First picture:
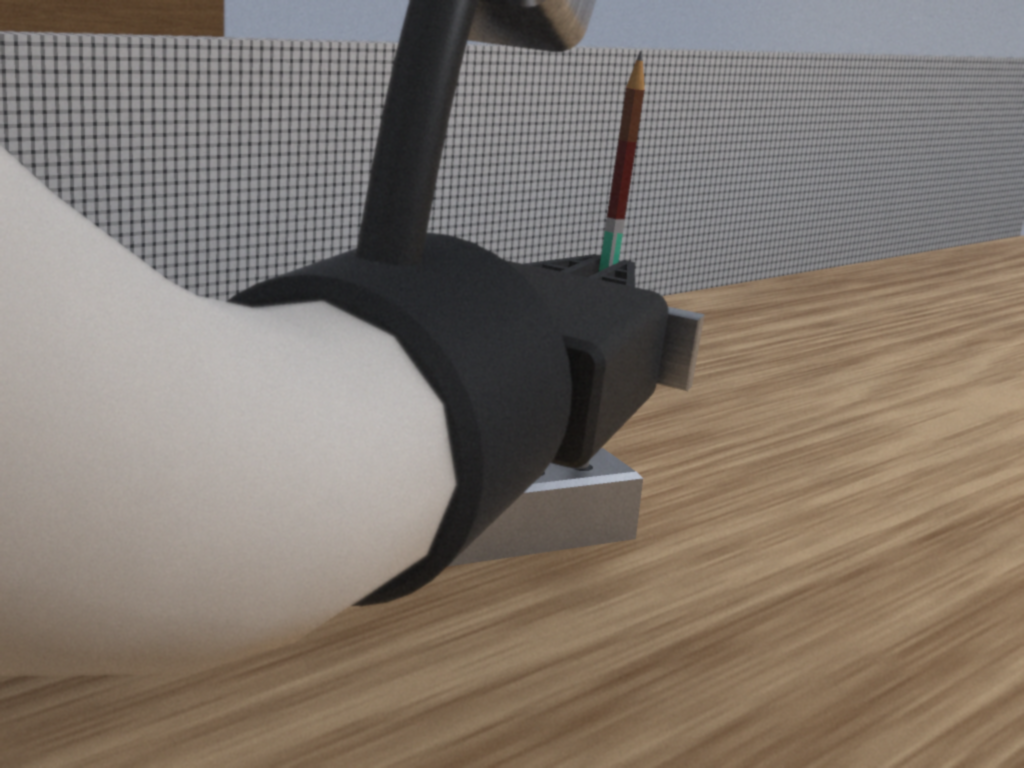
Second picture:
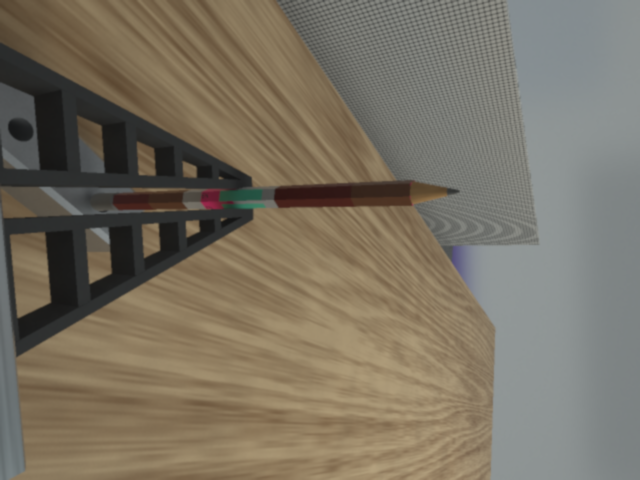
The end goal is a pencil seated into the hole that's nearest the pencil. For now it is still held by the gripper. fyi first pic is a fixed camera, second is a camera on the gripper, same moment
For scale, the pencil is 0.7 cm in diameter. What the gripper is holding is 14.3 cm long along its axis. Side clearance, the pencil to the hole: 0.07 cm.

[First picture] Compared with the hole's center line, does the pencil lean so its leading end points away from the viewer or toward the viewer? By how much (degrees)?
Away, 0.3°
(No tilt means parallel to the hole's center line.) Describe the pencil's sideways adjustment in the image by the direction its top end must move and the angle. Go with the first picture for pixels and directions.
Left, 2.3°
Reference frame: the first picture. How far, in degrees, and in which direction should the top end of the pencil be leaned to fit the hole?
2.3° to the left
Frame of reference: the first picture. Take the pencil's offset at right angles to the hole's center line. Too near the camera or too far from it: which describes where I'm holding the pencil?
Too near the camera.
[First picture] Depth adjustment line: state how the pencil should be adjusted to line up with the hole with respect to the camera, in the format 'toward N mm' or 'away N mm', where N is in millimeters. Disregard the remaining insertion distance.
away 3.2 mm
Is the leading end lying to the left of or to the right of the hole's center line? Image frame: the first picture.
Left
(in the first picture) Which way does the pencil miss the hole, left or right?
left
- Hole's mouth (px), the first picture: (581, 466)
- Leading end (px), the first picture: (578, 466)
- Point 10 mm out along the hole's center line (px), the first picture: (584, 440)
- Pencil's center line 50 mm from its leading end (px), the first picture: (598, 331)
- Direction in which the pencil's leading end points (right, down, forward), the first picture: [-0.12, 0.94, 0.32]
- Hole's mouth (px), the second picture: (102, 202)
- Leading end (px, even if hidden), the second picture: (96, 202)
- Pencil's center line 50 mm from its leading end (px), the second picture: (186, 199)
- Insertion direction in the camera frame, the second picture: [-0.87, 0.02, 0.49]
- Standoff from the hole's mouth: 1.3 mm
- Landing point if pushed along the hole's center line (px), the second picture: (94, 202)
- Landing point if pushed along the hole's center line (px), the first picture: (578, 469)
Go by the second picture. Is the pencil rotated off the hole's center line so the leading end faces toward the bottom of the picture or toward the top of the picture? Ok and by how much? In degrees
Up, 2.4°
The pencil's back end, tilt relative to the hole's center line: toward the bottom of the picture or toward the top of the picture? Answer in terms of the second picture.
Down
